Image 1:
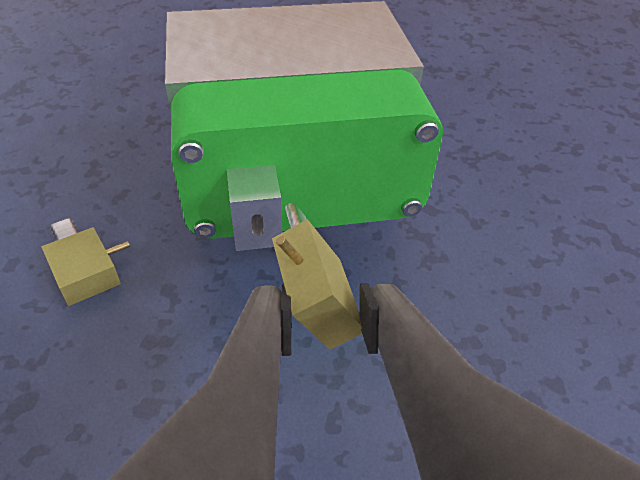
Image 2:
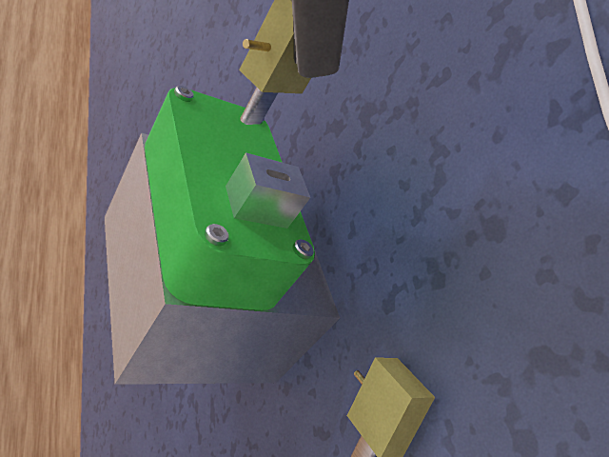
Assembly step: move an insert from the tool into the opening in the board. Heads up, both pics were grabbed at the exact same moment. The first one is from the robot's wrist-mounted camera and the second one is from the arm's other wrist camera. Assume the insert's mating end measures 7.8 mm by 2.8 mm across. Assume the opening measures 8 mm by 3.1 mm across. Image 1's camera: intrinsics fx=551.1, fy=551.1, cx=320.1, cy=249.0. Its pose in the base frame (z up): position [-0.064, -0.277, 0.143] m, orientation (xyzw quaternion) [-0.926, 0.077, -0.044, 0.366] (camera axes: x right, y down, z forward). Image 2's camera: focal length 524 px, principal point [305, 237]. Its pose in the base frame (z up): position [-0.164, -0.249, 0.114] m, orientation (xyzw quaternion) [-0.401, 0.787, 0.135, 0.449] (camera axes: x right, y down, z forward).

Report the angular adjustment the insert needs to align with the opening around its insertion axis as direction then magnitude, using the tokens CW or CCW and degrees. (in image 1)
CW 28
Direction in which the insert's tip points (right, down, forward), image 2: [-0.50, 0.69, 0.52]
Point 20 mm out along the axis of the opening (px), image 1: [265, 282]
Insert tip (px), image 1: [295, 212]
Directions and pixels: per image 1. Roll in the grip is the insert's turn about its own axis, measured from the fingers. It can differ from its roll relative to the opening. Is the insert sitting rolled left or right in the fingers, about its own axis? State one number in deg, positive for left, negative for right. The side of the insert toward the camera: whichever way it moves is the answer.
28
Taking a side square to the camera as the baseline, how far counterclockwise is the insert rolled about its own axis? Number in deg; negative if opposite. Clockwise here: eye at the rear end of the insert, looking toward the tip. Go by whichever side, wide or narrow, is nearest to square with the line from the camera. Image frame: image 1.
16
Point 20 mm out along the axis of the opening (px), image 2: [315, 120]
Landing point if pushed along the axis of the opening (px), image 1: [290, 189]
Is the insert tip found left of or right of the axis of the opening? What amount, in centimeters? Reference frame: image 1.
Right, 1.00 cm
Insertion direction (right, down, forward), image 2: [-0.51, 0.64, 0.57]
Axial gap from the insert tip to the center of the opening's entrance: 0.86 cm
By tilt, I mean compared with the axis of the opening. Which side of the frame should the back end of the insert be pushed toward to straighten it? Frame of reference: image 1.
Left
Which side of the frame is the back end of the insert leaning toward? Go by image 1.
Right
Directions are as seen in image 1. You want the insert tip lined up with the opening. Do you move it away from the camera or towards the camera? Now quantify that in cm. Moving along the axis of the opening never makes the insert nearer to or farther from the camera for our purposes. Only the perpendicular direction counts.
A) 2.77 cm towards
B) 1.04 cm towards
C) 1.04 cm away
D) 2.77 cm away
C
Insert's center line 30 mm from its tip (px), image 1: [326, 310]
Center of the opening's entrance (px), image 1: [257, 225]
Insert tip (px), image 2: [250, 121]
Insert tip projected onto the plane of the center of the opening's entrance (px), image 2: [236, 144]
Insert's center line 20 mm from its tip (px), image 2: [285, 57]
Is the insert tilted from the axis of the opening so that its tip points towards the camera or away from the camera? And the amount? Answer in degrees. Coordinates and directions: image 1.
Towards, 1°
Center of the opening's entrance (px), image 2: [278, 175]
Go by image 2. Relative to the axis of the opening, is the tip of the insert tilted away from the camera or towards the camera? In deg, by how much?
Towards, 4°
